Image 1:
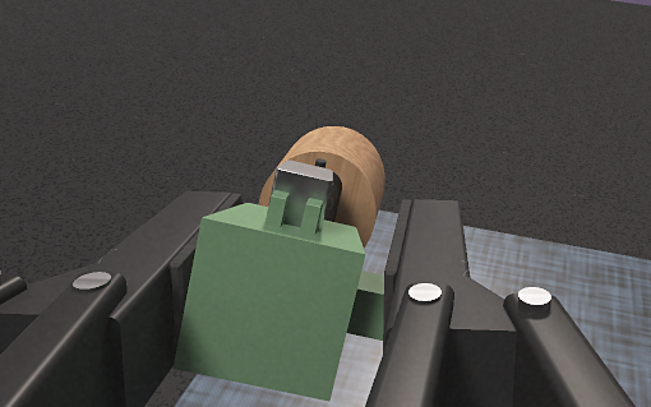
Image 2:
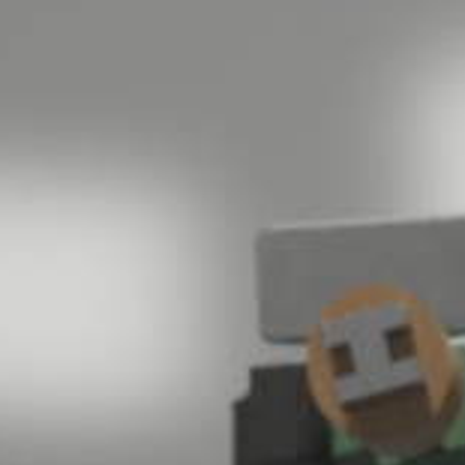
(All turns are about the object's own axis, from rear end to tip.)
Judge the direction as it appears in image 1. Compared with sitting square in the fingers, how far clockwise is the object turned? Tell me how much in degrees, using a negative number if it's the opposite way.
12
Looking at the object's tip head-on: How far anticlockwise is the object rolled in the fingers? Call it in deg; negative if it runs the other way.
12
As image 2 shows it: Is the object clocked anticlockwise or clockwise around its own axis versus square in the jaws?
Anticlockwise
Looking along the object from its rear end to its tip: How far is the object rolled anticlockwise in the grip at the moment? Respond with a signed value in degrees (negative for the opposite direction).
-12
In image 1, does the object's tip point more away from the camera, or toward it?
Away
